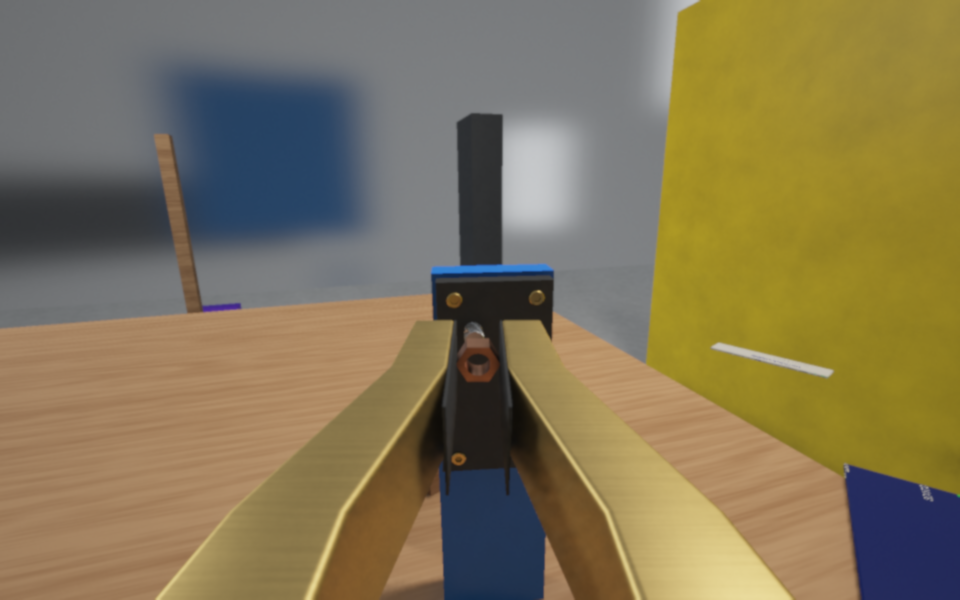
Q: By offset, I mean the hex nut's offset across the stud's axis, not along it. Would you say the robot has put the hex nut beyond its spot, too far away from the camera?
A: No

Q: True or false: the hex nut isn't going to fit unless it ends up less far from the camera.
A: False

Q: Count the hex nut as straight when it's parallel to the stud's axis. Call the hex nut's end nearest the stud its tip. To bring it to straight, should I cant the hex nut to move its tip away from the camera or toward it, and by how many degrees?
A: Tip away from the camera, 6.6°

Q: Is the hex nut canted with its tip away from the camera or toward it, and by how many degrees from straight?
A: Tip toward the camera, 6.6°

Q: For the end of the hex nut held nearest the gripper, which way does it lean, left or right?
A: left

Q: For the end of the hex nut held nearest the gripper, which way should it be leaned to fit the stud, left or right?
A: right
